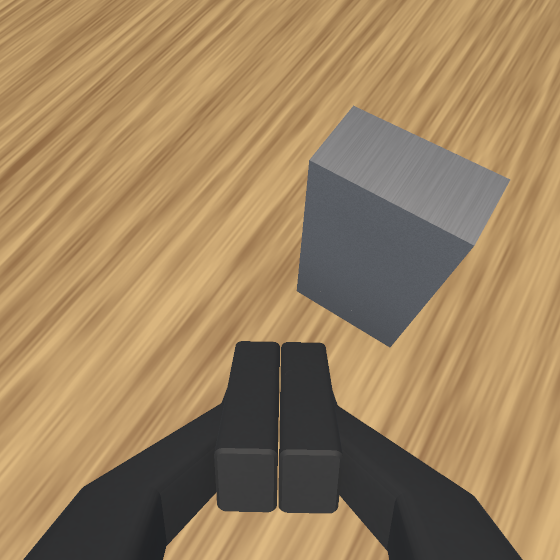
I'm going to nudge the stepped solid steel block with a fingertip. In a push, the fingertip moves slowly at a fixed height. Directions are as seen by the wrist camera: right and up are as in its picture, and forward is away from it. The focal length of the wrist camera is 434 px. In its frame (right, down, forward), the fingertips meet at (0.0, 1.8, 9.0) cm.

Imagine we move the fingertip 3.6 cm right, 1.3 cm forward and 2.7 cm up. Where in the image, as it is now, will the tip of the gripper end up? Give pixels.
(432, 239)

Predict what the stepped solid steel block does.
It slides, and turns counterclockwise by about 20° (seen from above).

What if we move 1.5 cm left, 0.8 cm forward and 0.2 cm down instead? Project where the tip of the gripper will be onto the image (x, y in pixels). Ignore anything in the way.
(214, 366)

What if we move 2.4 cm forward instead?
(280, 348)

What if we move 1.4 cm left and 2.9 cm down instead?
(211, 507)

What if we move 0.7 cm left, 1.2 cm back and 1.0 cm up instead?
(242, 325)

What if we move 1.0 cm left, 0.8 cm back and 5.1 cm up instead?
(229, 102)

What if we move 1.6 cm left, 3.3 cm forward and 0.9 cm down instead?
(223, 375)
